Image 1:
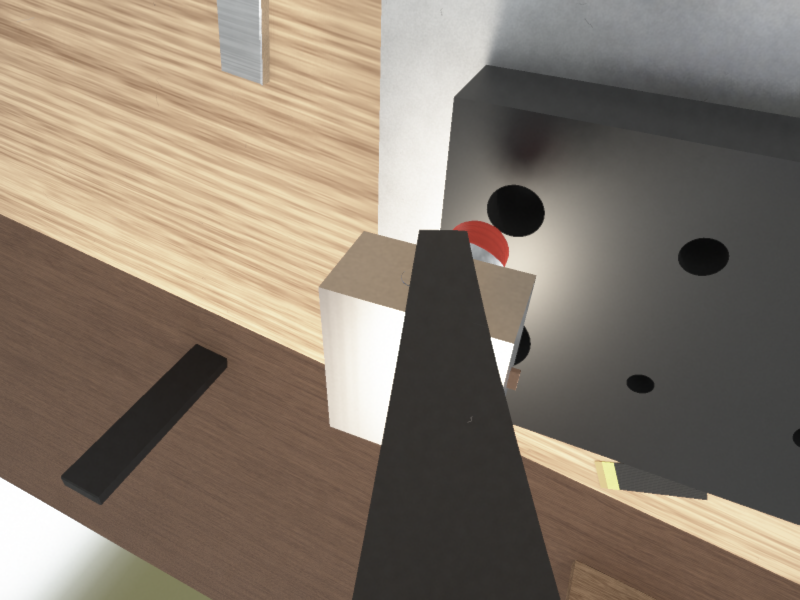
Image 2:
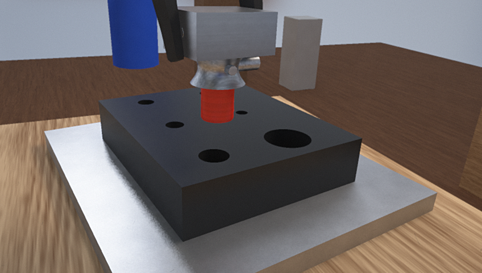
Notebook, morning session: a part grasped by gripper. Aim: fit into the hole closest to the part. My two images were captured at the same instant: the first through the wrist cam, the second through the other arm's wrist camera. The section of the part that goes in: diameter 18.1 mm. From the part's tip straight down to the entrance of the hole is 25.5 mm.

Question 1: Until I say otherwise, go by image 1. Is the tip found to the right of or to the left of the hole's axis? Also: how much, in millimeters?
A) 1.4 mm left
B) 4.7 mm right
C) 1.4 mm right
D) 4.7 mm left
D
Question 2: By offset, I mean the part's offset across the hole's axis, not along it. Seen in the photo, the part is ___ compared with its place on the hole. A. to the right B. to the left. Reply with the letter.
B
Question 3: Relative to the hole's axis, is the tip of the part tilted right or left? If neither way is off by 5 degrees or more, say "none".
none
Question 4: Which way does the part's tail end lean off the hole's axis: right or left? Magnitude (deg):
Right, 2 degrees
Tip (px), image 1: (478, 246)
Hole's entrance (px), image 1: (515, 211)
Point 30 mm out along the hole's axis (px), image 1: (489, 262)
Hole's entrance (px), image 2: (214, 155)
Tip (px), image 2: (217, 117)
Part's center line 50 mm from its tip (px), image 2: (218, 25)
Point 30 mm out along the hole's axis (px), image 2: (214, 107)
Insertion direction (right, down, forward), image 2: [-0.04, 0.92, 0.39]
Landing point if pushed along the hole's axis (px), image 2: (216, 159)
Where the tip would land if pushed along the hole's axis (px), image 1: (501, 205)
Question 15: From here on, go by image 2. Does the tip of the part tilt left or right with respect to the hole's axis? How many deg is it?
0 degrees
